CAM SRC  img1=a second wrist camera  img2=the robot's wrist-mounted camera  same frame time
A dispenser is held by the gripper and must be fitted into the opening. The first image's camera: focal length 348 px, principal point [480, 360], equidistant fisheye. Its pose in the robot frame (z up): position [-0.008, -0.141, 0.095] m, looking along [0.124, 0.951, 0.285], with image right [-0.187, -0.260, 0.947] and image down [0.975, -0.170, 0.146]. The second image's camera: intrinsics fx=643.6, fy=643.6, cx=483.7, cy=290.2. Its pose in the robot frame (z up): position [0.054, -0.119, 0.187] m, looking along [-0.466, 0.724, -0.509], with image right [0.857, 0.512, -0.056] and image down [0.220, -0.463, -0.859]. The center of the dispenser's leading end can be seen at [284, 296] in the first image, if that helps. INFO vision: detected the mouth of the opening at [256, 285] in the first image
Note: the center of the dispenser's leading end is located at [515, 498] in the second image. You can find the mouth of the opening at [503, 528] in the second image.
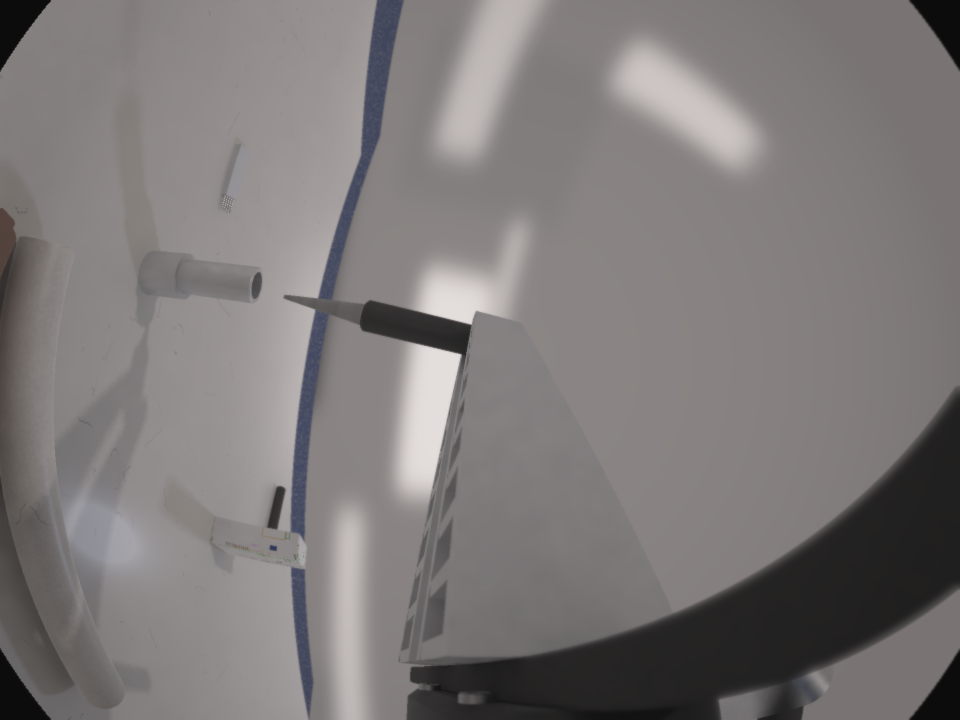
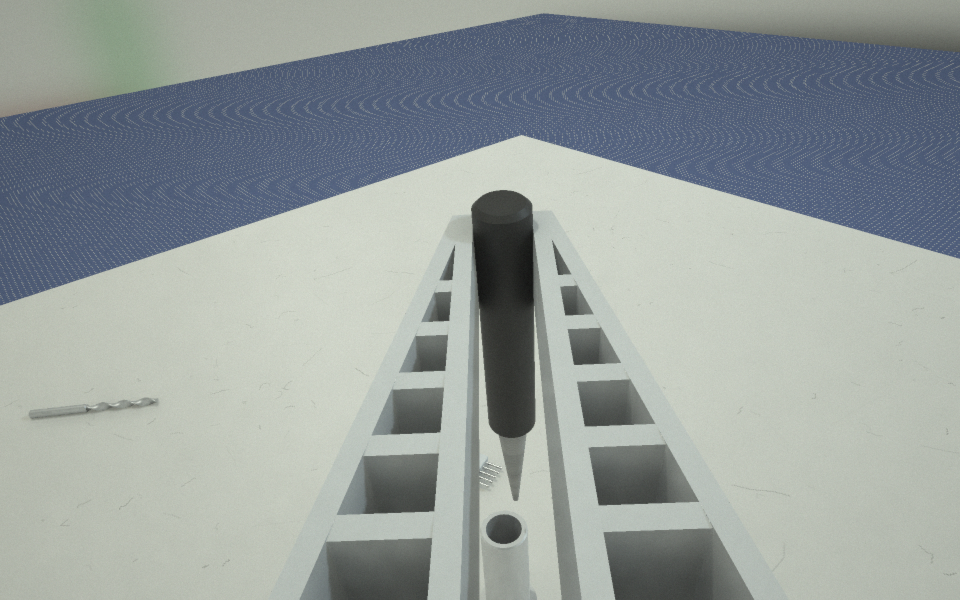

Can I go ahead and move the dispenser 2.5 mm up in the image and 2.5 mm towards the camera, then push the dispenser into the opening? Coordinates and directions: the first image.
No. Tilt the dispenser's rear end 4 degrees up in the image and 6 degrees away from the camera, pivoting on its tip. Then make that move, and guide it straight in.
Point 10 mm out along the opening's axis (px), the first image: [283, 289]
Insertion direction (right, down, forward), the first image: [-0.95, -0.15, -0.28]
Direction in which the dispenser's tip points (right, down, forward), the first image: [-0.96, -0.23, -0.18]
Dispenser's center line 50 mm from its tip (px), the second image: [508, 356]
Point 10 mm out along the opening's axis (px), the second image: [502, 502]
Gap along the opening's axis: 10.2 mm
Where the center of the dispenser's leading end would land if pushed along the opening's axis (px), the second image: [516, 525]
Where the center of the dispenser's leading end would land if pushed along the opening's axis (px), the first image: [258, 292]

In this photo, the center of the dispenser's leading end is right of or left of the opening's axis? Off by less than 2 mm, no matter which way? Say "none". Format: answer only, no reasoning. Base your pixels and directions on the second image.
Right

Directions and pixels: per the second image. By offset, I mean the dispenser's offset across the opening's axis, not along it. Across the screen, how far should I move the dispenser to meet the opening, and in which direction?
3.4 mm to the left
